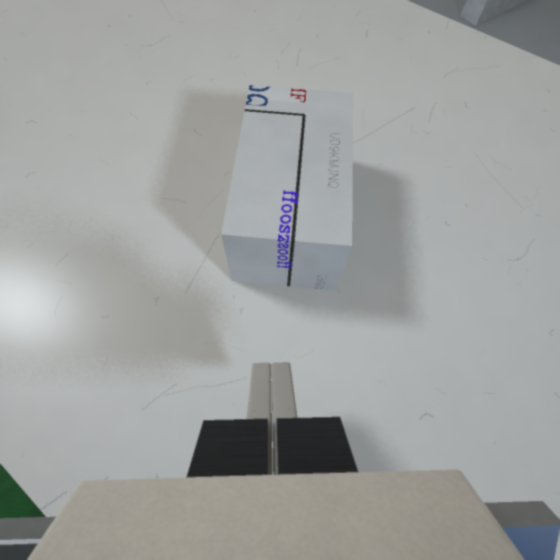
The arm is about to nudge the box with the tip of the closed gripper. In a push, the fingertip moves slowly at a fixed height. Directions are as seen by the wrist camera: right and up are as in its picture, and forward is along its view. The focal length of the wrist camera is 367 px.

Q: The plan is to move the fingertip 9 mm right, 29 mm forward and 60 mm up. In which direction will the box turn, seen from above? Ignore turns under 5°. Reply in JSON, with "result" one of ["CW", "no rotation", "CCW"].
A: {"result": "no rotation"}
